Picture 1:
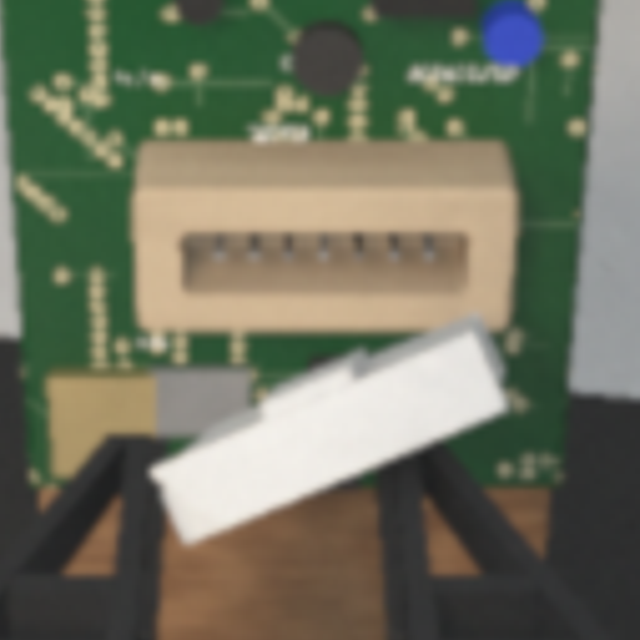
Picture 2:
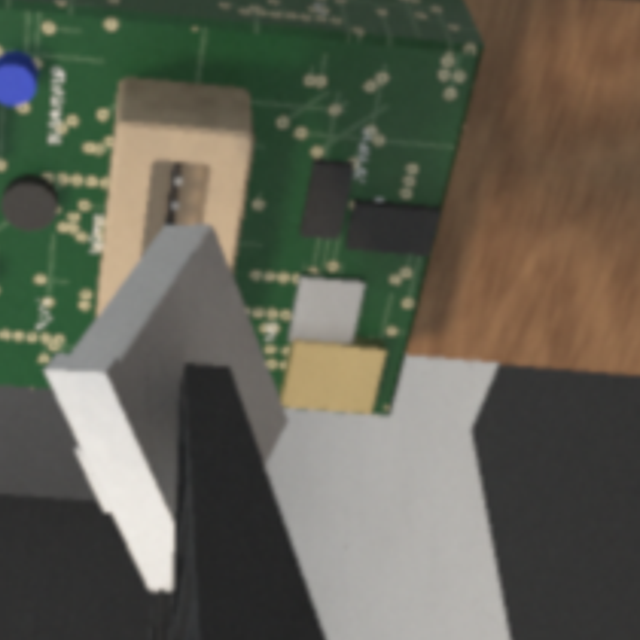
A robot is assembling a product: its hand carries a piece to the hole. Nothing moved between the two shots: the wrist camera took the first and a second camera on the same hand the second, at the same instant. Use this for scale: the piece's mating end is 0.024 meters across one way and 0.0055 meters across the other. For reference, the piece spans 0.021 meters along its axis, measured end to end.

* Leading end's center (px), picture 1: (356, 399)
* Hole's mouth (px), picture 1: (324, 263)
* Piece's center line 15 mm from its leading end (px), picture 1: (336, 427)
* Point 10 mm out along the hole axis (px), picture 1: (327, 323)
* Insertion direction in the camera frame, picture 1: [0.00, -0.53, 0.85]
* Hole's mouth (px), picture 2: (168, 261)
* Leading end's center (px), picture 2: (228, 325)
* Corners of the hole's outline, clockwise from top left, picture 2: (151, 159), (212, 164), (184, 355), (129, 350)
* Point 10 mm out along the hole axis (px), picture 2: (169, 321)
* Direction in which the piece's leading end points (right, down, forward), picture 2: [0.43, -0.54, 0.72]
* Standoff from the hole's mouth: 13.0 mm
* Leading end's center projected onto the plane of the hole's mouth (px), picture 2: (223, 247)
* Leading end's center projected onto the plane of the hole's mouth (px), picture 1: (351, 318)

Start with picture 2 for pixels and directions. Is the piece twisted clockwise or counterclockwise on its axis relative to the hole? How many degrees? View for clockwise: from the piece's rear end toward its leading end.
26° counterclockwise

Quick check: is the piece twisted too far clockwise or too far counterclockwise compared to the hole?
counterclockwise

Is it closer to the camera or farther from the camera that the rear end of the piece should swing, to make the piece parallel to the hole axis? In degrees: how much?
5° closer

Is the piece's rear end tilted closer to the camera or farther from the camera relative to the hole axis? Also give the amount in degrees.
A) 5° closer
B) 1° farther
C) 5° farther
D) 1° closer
C

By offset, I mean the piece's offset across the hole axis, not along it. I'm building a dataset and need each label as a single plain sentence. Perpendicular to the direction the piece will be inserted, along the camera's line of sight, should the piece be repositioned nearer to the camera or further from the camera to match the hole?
It should be repositioned further from the camera.

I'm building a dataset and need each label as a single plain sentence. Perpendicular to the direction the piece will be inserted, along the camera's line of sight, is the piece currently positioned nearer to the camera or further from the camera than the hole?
It is positioned nearer to the camera.

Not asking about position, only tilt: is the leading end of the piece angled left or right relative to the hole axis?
Right

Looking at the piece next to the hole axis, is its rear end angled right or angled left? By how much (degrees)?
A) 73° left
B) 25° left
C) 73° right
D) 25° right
B

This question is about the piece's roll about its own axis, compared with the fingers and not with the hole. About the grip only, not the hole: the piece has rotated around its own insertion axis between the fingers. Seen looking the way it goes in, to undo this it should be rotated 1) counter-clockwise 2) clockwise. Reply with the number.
2

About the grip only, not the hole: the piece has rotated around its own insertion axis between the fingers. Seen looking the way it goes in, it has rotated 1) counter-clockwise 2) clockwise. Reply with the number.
1

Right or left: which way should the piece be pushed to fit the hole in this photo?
It should be pushed to the left.

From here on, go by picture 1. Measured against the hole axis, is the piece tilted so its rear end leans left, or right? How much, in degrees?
7° left

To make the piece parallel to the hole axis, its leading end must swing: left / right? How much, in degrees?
7° left
